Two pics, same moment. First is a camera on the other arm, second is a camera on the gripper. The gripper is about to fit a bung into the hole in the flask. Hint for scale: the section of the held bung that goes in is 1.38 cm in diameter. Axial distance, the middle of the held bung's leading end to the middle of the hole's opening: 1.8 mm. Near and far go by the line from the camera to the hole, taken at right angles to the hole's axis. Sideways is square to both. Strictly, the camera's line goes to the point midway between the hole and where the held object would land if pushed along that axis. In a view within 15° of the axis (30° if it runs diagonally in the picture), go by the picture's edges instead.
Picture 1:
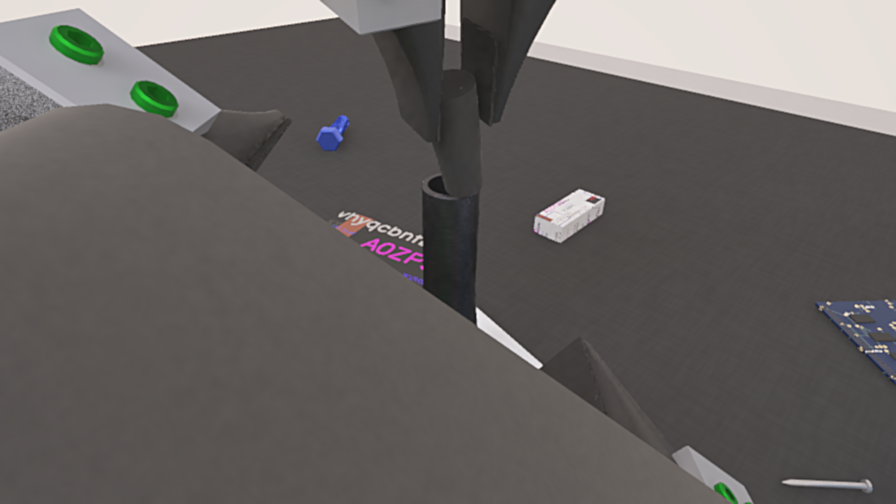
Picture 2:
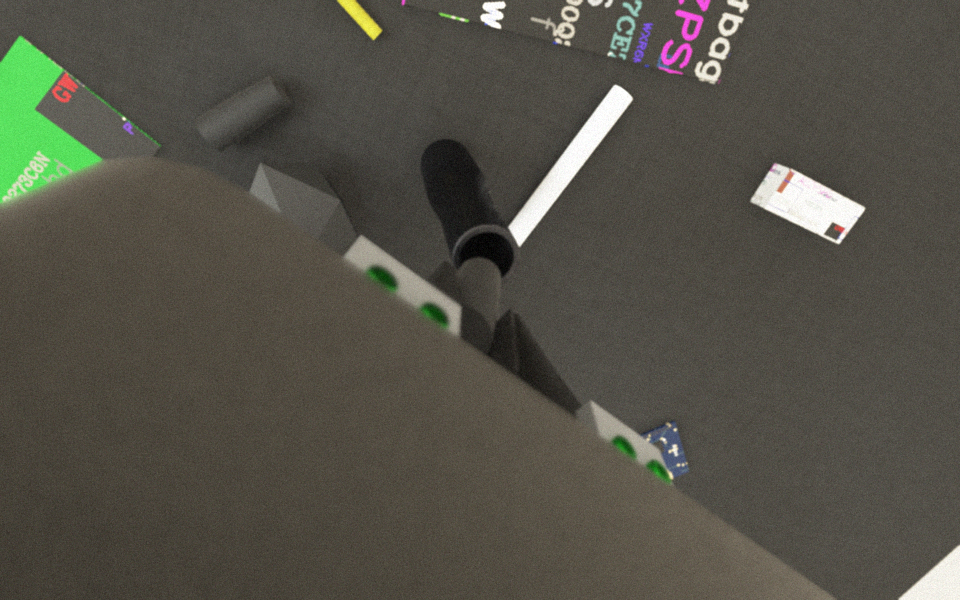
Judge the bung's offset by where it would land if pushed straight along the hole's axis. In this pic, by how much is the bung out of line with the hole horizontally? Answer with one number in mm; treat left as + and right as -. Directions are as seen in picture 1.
-3.9 mm
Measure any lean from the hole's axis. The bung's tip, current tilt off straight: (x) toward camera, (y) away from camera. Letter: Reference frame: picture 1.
y
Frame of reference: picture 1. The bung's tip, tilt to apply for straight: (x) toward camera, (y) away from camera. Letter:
x
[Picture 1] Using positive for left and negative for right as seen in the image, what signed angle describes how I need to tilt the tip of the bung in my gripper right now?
9°
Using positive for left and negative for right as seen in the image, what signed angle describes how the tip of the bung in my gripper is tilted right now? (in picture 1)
-9°
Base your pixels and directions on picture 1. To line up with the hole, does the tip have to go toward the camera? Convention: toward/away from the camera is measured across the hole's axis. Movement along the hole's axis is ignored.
no
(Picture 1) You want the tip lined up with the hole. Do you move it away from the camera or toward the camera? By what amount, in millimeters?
away, 3.6 mm
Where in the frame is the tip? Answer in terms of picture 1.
(464, 184)
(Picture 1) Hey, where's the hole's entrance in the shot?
(451, 184)
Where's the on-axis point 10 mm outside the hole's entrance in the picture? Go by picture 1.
(451, 153)
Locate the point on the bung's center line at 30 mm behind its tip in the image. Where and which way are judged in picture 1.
(449, 96)
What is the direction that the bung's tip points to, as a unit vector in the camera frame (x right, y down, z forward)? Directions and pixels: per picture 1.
[0.15, 0.66, 0.73]
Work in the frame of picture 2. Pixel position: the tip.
(479, 278)
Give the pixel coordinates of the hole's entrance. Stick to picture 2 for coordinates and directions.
(486, 258)
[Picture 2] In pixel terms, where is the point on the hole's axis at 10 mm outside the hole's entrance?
(493, 273)
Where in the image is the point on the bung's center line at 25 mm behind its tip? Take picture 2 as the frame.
(463, 318)
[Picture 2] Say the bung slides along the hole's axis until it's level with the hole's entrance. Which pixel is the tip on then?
(478, 275)
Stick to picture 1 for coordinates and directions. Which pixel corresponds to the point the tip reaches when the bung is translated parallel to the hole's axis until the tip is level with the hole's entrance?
(463, 190)
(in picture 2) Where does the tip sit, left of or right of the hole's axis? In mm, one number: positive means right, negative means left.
-3.8
